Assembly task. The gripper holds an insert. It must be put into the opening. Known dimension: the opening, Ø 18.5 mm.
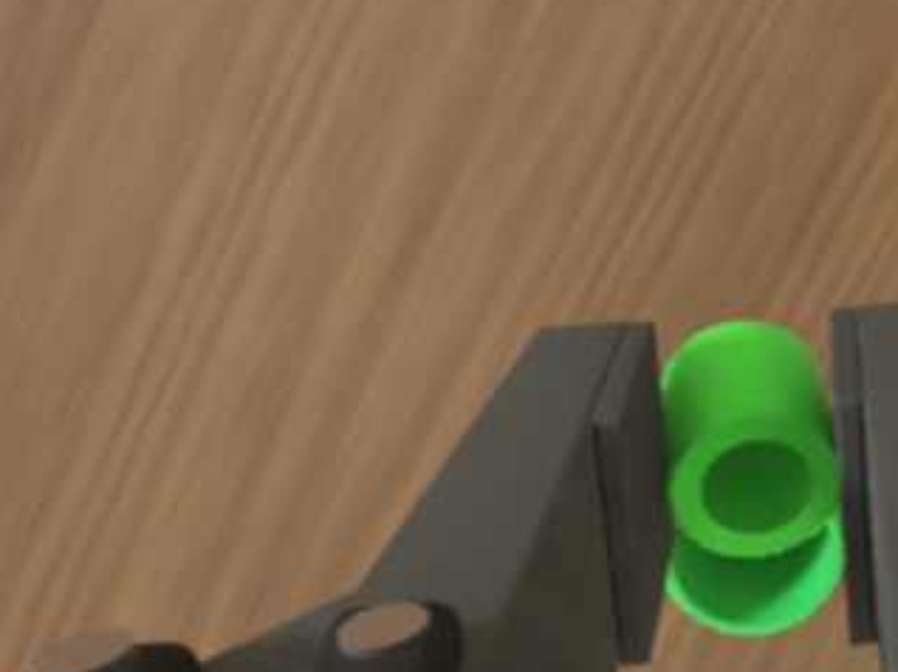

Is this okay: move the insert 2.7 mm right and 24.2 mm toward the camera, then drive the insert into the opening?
Not yet. That move goes the wrong way. Swing the insert's tail end 7.9° left and 9.1° toward the camera, pivoting on its leading end. Shift the insert 2.7 mm right and 24.2 mm away from the camera. Then push it straight in.
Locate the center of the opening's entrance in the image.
(752, 554)
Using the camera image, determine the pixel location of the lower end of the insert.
(741, 392)
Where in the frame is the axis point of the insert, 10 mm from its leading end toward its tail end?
(750, 445)
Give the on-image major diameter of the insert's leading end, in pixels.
161 px
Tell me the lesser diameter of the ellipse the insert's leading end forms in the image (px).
135 px
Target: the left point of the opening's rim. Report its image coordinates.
(671, 550)
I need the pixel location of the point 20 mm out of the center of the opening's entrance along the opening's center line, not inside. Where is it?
(745, 648)
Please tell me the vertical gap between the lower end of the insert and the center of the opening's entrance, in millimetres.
11.0 mm
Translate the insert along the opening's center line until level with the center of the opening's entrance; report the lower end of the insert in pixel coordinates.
(745, 355)
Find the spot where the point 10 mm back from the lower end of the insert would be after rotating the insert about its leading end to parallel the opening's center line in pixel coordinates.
(737, 430)
